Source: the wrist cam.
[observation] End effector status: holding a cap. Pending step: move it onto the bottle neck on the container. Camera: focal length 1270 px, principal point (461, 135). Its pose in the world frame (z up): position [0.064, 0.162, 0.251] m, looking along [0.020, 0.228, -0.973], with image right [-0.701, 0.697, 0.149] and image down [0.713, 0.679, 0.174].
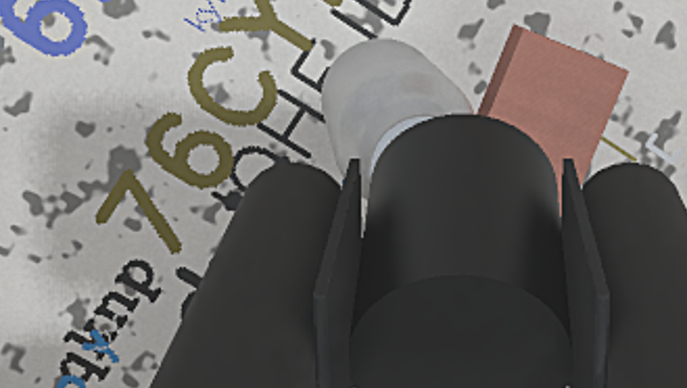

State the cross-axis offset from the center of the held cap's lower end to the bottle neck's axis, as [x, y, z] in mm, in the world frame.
[3.7, 4.2, 0.0]
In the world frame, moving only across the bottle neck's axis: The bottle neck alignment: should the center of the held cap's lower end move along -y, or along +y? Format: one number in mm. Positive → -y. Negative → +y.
-4.2
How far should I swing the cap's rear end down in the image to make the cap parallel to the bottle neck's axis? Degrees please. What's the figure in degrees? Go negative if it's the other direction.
-22
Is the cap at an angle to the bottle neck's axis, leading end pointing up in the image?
yes
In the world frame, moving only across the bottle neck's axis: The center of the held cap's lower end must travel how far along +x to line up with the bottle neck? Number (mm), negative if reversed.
3.7
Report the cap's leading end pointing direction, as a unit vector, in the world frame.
[-0.37, -0.16, -0.91]
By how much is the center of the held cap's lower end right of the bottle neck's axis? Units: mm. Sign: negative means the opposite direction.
-0.4
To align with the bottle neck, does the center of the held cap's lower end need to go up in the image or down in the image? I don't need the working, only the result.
down
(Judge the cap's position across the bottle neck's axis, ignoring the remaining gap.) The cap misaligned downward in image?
No
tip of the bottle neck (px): (424, 169)
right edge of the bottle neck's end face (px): (480, 168)
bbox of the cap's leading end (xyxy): [369, 112, 556, 266]
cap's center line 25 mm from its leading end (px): (460, 338)
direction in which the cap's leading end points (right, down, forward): [0.01, -0.53, 0.85]
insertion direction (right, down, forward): [-0.15, -0.17, 0.97]
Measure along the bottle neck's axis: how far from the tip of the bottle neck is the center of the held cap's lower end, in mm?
Can't tell exactly when looking along the axis: roughly 23 to 43 mm. A look from the side would help.
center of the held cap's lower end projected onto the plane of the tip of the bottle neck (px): (421, 132)
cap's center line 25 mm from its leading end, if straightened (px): (503, 249)
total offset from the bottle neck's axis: 5.6 mm
